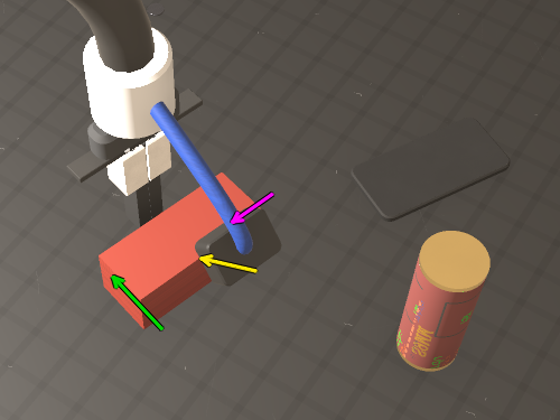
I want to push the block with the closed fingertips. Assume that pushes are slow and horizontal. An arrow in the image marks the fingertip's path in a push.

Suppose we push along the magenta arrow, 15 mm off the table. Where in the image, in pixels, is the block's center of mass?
(183, 249)

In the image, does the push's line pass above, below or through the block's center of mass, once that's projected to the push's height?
Through it

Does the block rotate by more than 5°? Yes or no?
No
